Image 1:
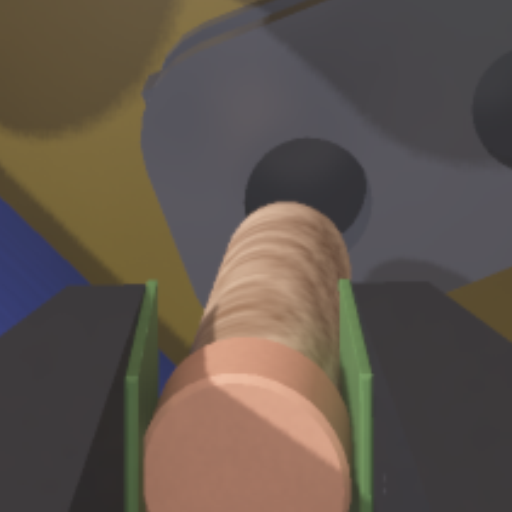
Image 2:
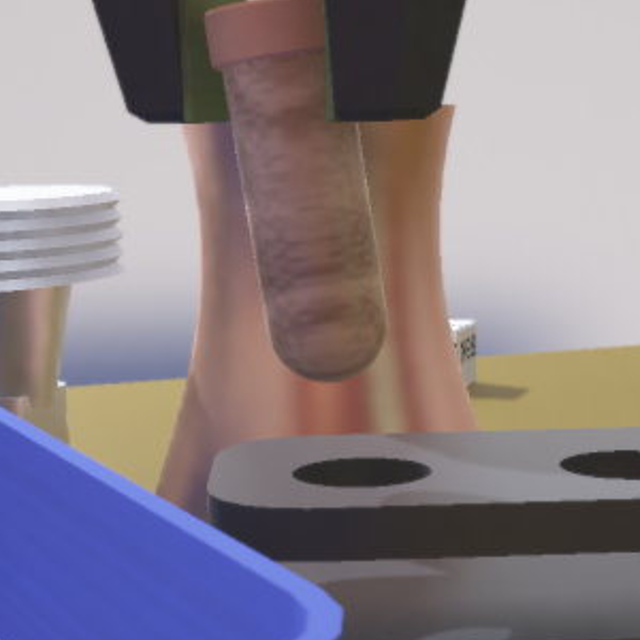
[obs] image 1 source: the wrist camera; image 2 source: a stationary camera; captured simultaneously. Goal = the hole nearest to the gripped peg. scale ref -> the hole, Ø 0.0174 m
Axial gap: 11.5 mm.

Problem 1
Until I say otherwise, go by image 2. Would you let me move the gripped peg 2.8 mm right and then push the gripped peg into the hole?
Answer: Not yet. Tilt the gripped peg's tail end 8 degrees right, pivoting on its tip. Then make that move, and push it straight in.
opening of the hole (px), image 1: (308, 201)
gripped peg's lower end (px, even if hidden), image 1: (293, 243)
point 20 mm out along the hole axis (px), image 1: (319, 265)
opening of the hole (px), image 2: (362, 472)
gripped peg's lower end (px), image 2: (336, 381)
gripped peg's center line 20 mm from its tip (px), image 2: (309, 216)
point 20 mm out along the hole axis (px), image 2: (358, 310)
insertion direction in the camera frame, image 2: [0.01, 0.96, 0.26]
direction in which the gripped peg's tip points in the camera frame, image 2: [0.15, 0.96, 0.24]
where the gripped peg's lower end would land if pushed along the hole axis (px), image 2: (339, 472)
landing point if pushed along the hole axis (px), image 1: (288, 208)
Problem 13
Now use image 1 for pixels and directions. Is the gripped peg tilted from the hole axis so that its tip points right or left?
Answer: right
